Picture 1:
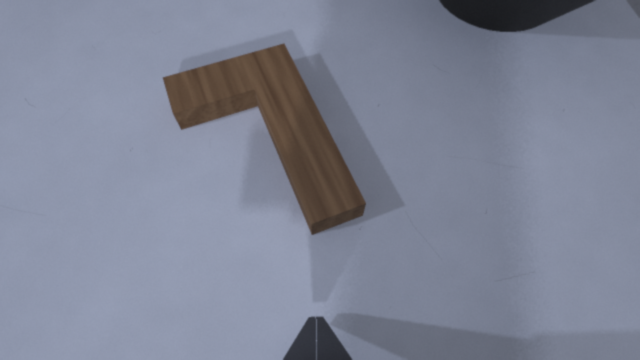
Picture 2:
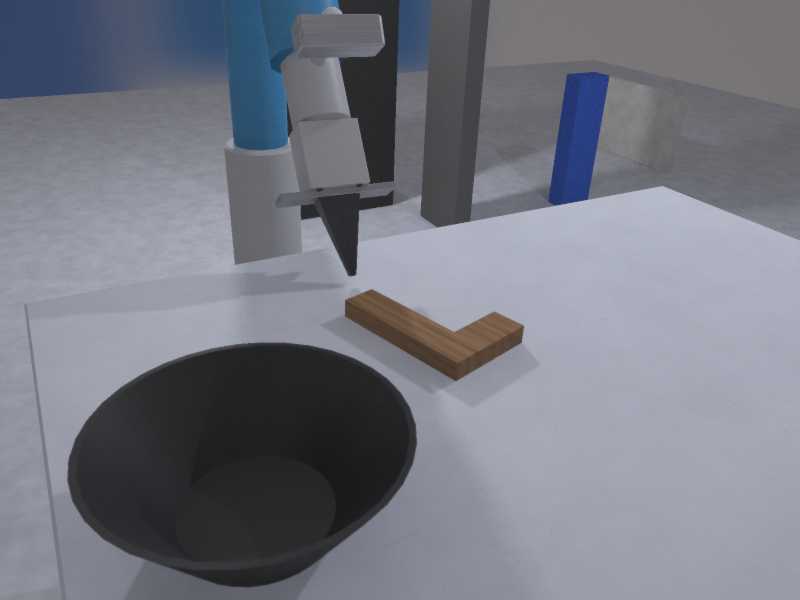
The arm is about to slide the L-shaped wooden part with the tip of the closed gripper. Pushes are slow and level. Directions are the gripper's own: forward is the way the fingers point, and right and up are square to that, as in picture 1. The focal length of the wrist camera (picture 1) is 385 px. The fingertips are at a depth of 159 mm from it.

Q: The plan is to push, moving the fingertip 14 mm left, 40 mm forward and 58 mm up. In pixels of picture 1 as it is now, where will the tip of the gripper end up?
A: [283, 173]

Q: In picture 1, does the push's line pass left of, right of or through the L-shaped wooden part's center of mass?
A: Through it

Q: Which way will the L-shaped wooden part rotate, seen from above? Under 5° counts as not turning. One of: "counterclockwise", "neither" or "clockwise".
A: neither
